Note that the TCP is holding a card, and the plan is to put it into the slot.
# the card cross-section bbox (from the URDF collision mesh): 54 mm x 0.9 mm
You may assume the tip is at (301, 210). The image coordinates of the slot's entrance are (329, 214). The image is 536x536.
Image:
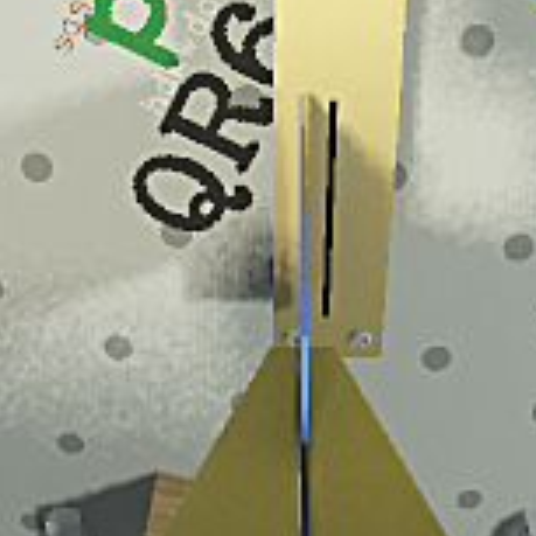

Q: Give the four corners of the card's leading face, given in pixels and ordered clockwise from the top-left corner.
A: (298, 101), (303, 101), (303, 306), (299, 306)

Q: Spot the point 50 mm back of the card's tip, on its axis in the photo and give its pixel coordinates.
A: (302, 343)

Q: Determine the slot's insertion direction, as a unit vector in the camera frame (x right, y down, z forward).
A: [0.00, -0.52, 0.85]

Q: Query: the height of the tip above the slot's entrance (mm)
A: 5.6 mm

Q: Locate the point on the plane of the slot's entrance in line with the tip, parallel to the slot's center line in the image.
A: (301, 200)

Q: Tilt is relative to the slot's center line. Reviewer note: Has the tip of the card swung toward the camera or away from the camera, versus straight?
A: The tip has swung 3° toward the camera.

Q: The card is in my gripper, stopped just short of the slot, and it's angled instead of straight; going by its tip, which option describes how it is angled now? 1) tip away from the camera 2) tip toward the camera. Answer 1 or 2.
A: 2

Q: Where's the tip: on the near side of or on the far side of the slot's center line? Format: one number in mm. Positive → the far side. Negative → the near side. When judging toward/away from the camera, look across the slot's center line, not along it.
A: -3.9

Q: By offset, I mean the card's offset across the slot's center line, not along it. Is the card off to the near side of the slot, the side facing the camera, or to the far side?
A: near

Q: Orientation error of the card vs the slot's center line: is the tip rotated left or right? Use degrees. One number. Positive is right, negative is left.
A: 0

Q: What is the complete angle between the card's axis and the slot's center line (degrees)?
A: 3°
